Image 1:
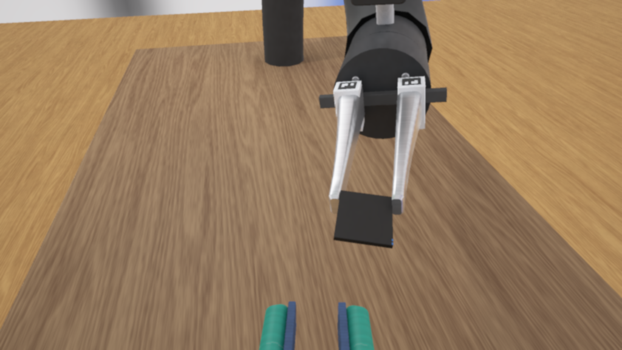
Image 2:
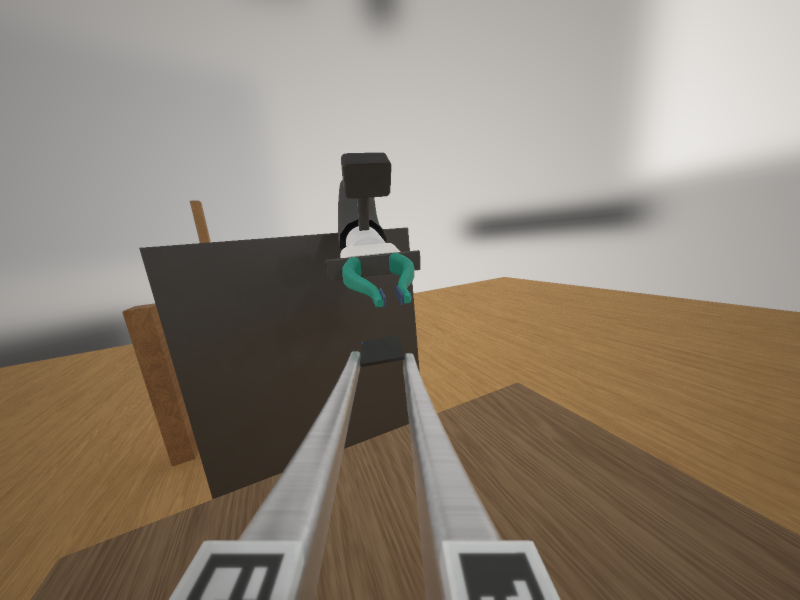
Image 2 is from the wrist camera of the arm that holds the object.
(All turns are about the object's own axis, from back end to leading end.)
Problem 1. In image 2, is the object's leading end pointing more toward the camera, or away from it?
Away

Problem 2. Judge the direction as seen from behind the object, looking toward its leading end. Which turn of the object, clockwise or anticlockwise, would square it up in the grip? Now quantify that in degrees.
12° clockwise

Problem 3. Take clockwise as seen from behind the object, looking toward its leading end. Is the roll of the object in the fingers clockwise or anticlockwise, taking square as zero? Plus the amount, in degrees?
12° anticlockwise

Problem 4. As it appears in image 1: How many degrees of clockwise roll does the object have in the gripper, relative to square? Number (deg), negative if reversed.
12

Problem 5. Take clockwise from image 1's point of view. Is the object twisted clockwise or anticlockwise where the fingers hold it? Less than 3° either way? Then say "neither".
Clockwise
